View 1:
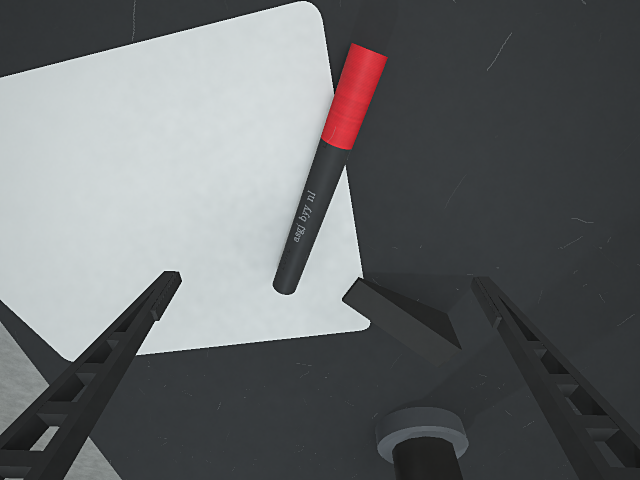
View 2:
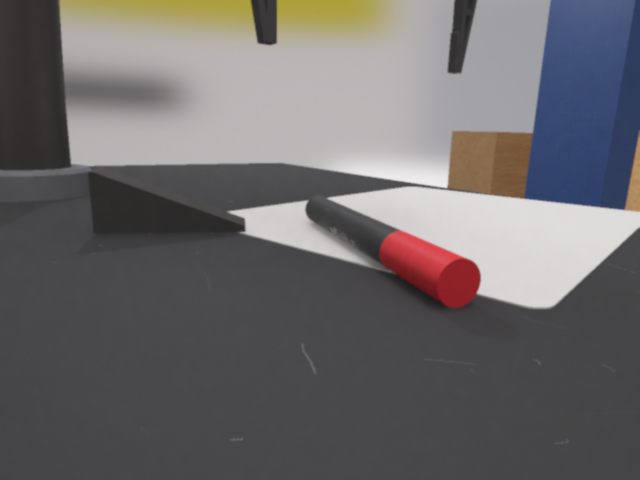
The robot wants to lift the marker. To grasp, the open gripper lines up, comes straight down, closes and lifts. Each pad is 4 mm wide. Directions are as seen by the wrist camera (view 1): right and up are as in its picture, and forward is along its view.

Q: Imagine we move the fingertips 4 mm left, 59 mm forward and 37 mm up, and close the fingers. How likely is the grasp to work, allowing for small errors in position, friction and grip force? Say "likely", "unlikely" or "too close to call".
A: too close to call

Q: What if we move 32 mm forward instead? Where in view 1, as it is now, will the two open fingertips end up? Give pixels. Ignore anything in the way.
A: (214, 267) and (435, 271)
